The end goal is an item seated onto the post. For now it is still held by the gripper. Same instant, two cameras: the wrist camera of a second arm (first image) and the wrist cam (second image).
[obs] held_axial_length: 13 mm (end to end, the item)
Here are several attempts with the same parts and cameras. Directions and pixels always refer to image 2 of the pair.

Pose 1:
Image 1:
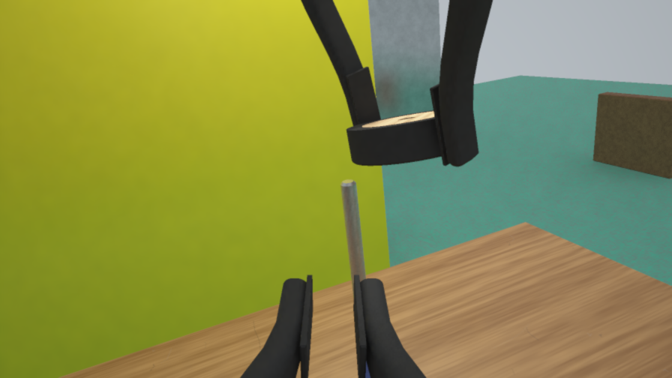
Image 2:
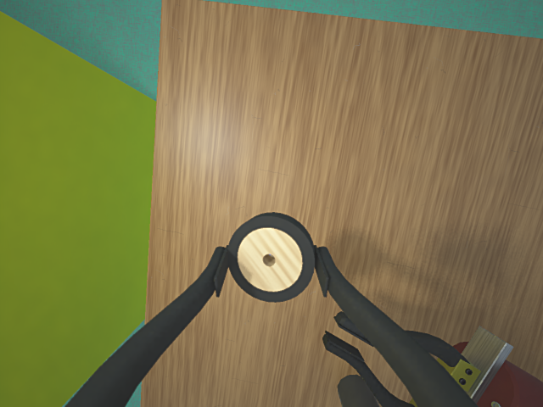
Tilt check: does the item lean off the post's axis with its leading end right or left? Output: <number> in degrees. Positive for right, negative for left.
9
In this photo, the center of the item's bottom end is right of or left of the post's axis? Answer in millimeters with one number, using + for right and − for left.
0.2
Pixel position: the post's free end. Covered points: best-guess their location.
(269, 291)
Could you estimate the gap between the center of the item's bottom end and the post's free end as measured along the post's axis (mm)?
5.0 mm

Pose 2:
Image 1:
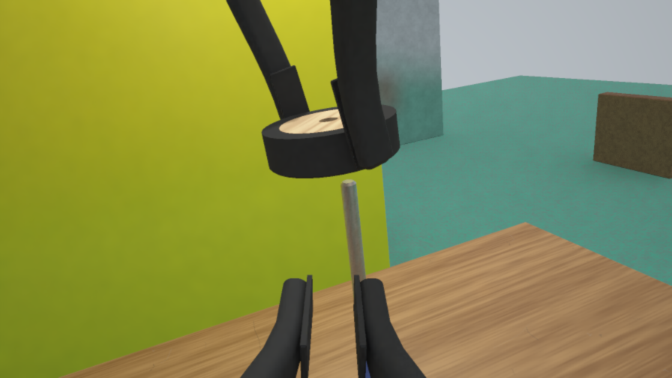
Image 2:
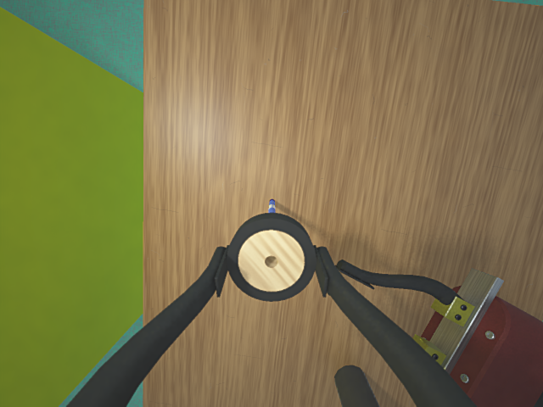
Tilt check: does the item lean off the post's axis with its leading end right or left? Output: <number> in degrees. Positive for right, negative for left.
1
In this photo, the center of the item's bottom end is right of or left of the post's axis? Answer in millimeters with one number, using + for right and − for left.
0.2
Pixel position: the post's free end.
(271, 237)
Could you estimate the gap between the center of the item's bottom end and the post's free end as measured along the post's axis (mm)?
11.0 mm
